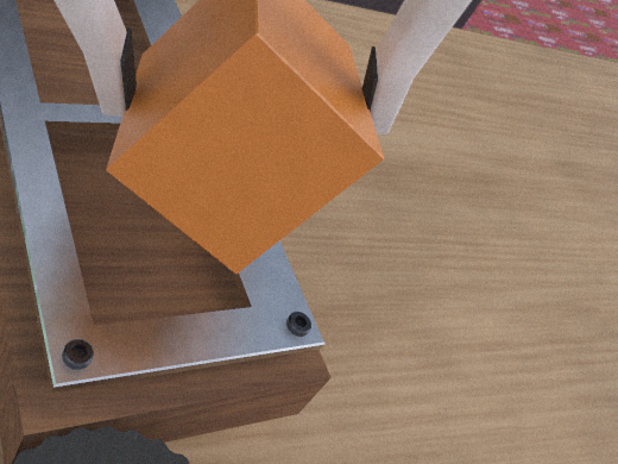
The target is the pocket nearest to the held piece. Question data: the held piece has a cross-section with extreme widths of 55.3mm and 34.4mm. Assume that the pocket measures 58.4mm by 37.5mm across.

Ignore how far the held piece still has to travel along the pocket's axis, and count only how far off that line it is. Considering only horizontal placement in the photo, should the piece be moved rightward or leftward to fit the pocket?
It should be moved leftward.
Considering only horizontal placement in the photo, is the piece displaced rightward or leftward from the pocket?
It's displaced rightward.
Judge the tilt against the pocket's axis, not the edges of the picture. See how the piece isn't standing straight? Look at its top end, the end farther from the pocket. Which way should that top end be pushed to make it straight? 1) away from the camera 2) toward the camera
2
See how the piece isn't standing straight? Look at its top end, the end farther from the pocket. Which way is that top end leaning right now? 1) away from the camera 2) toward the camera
1
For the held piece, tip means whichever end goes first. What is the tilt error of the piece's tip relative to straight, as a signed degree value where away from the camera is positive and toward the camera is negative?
-16°
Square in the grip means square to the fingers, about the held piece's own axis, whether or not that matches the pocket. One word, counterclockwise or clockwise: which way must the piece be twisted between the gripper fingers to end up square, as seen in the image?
clockwise
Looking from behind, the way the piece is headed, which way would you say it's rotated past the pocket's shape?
Clockwise.
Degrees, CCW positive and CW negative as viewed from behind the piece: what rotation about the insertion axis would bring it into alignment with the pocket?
29°
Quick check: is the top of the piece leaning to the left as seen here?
No.
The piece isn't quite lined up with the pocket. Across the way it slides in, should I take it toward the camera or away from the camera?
toward
